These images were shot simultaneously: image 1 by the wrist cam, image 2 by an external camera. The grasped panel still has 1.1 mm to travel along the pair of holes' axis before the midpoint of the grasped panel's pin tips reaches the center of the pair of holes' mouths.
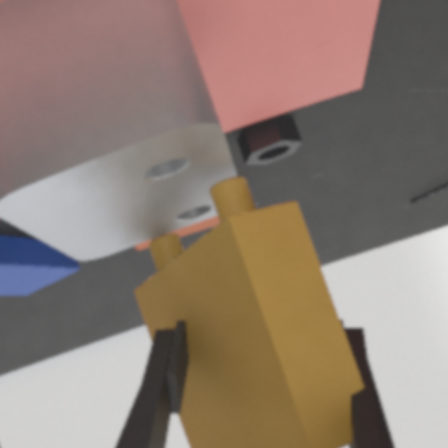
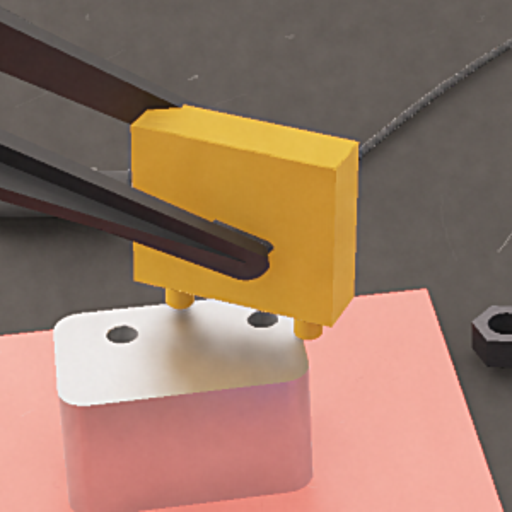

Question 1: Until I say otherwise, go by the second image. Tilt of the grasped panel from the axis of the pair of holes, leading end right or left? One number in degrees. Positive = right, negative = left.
-3
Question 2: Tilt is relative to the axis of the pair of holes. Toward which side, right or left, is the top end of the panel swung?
right
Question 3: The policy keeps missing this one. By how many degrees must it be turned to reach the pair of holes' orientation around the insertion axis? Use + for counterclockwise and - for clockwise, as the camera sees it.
31°
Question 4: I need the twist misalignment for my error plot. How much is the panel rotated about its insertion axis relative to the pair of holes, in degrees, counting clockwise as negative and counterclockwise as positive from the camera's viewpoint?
-31°
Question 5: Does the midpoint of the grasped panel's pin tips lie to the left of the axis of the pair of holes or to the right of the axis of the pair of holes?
Right
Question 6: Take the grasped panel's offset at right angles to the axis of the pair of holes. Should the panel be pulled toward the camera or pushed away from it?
pulled
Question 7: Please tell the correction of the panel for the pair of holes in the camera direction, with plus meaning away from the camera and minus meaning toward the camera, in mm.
-0.9 mm
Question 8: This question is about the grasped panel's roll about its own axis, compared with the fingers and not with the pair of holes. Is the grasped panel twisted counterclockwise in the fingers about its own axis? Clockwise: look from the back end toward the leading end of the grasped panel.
No
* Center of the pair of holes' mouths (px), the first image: (181, 193)
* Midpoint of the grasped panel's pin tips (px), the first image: (191, 212)
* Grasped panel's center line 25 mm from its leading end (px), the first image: (225, 310)
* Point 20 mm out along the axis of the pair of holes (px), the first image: (210, 277)
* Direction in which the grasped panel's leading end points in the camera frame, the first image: [-0.34, -0.94, -0.02]
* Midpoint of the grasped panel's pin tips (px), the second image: (243, 318)
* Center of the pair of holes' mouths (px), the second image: (193, 326)
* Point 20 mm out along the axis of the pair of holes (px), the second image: (189, 267)
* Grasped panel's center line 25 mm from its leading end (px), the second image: (244, 244)
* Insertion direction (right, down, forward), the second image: [0.00, 0.89, 0.46]
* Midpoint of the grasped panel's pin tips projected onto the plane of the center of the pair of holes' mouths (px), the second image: (243, 321)
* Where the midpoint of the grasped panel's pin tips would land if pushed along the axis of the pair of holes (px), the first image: (190, 208)
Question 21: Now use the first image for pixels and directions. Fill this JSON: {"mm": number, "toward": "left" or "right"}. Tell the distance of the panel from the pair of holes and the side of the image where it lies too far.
{"mm": 0.7, "toward": "right"}
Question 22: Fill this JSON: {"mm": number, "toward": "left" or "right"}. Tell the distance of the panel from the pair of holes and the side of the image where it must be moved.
{"mm": 0.7, "toward": "left"}
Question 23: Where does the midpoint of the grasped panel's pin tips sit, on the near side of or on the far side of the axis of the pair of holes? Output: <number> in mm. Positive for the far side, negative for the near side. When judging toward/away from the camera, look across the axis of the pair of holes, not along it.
14.6
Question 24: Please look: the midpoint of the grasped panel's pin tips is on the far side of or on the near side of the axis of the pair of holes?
Far side
